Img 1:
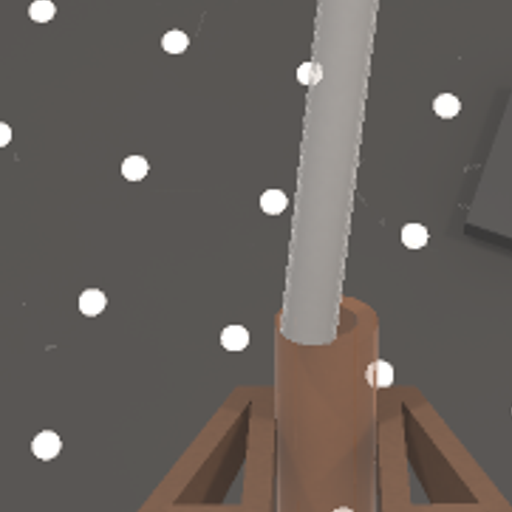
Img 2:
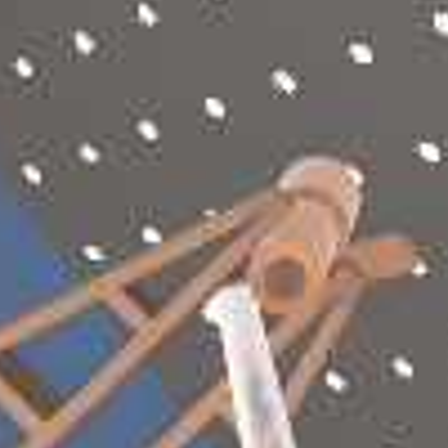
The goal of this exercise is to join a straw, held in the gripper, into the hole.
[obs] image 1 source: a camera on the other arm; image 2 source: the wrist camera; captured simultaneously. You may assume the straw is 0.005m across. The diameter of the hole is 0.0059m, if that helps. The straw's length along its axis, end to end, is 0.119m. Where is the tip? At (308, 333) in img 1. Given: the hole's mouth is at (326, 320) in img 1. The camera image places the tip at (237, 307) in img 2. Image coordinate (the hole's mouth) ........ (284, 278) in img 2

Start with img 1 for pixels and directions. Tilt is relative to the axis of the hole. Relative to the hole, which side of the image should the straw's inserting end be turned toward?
Right
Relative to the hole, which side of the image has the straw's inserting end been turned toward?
Left
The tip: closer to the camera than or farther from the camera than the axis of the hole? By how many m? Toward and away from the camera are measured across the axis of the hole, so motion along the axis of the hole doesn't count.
0.0064 m closer
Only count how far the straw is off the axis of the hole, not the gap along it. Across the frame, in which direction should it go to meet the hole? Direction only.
right
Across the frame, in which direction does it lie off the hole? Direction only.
left
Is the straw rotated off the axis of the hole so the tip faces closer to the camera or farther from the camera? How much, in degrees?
7° closer
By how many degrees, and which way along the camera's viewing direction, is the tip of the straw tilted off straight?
7° toward the camera
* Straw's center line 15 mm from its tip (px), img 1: (326, 177)
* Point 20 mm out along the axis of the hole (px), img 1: (327, 127)
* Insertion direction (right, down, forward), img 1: [0.00, 0.91, 0.42]
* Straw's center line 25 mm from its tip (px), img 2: (248, 356)
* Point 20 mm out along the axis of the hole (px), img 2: (268, 315)
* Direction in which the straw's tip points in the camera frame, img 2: [-0.15, -0.19, 0.97]
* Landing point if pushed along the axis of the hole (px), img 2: (239, 303)
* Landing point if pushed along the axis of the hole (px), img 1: (308, 356)
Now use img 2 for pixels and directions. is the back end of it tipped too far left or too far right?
right
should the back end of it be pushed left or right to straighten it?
left
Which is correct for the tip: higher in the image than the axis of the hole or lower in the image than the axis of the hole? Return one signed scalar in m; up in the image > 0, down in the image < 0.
-0.0032
